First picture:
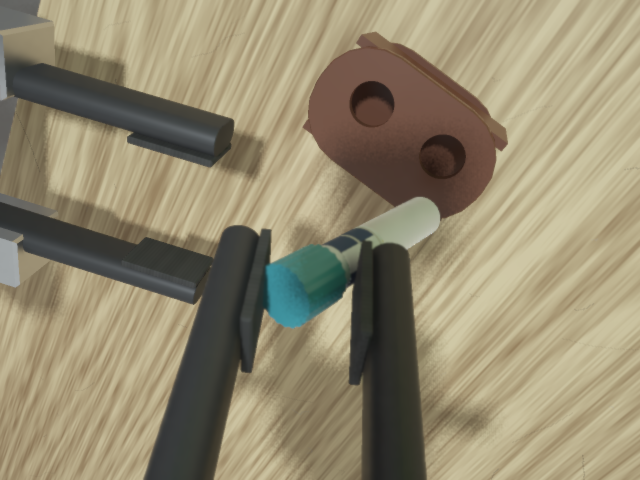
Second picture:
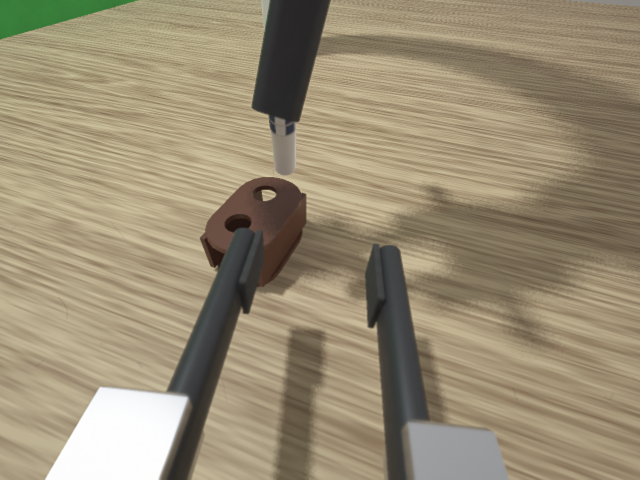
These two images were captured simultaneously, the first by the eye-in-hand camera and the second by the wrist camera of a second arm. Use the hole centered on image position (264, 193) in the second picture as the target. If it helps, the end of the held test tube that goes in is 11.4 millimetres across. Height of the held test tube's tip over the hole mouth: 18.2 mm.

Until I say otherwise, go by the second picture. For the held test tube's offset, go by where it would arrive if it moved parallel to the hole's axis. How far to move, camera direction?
3 mm away from the camera.
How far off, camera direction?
3 mm too close to the camera.
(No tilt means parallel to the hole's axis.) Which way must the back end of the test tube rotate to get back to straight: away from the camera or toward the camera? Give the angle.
Away from the camera, 22°
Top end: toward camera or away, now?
toward
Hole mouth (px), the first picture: x=442, y=157
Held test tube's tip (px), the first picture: x=423, y=215
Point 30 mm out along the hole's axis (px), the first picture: x=433, y=185
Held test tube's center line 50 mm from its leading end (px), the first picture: x=317, y=276
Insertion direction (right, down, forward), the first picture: [0.28, -0.38, 0.88]
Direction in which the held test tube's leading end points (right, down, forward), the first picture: [0.61, -0.30, 0.73]
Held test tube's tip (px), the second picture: x=285, y=167
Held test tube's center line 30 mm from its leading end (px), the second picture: x=282, y=128
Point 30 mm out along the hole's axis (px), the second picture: x=257, y=146
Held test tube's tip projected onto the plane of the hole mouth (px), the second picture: x=287, y=194
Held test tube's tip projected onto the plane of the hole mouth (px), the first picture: x=429, y=195
